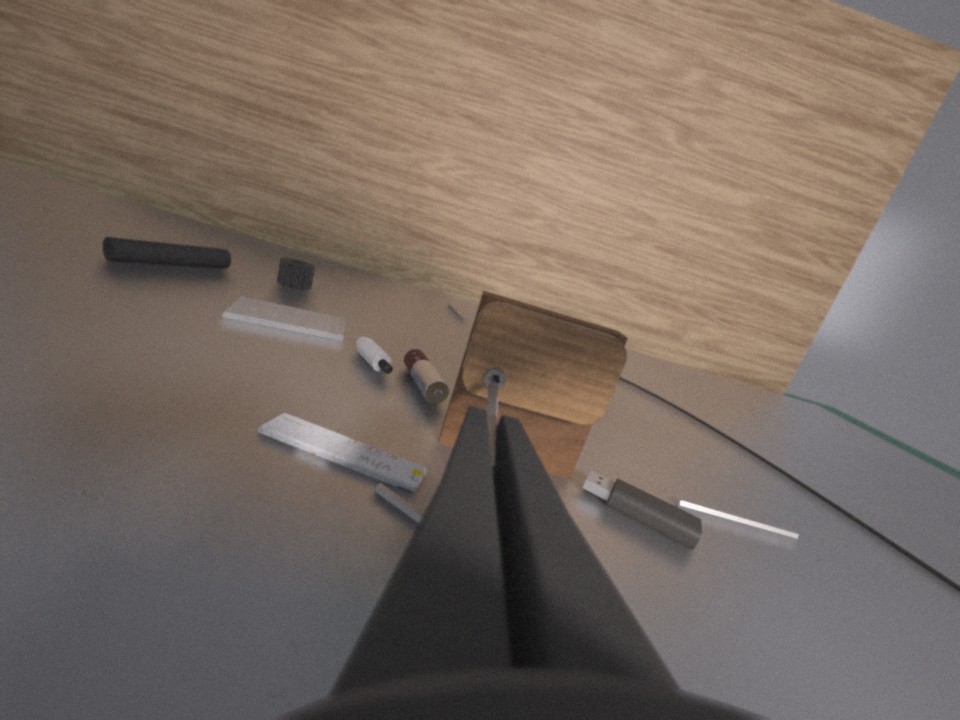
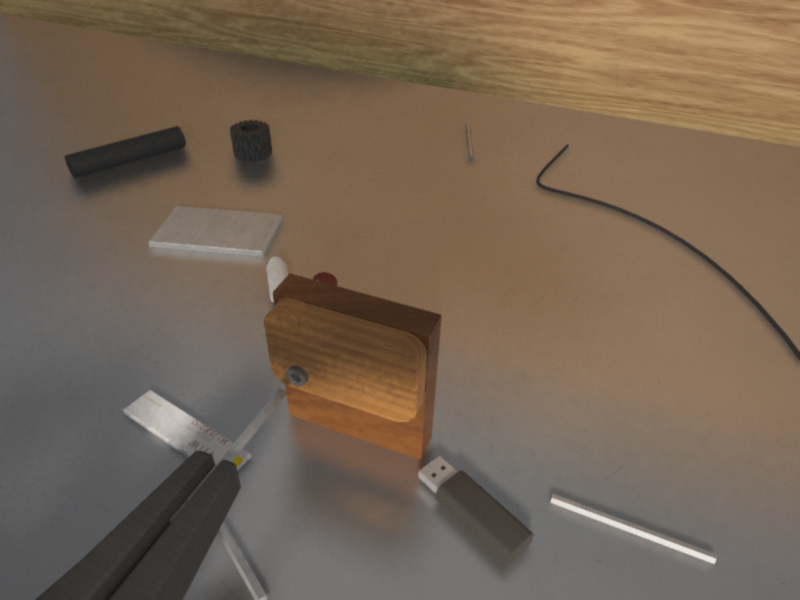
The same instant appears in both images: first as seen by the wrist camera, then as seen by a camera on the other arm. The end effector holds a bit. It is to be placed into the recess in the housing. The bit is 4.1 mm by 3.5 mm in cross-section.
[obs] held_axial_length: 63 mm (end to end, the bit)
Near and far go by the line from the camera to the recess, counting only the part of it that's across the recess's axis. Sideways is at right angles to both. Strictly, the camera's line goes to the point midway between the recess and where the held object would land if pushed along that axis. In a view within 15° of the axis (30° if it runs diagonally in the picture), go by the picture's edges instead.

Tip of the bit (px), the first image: (493, 386)
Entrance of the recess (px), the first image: (494, 379)
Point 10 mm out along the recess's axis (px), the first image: (495, 388)
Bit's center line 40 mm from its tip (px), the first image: (490, 430)
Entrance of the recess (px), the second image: (295, 378)
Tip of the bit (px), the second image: (282, 392)
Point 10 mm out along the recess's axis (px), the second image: (282, 395)
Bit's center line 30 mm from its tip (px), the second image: (235, 449)
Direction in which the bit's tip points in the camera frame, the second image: [0.42, -0.57, 0.71]
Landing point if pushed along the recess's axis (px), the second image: (293, 377)
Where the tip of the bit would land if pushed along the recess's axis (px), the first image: (492, 378)
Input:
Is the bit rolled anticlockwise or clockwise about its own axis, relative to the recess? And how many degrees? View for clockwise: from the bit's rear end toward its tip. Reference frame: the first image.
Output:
0.0°
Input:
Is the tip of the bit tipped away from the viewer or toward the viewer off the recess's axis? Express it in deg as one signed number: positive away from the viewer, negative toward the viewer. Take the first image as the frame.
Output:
1.0
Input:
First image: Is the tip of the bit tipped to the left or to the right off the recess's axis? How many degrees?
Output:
Right, 2.8°
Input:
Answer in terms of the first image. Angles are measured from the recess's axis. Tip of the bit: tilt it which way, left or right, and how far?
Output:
2.8° to the left
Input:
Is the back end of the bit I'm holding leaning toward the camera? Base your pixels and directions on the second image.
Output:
No.
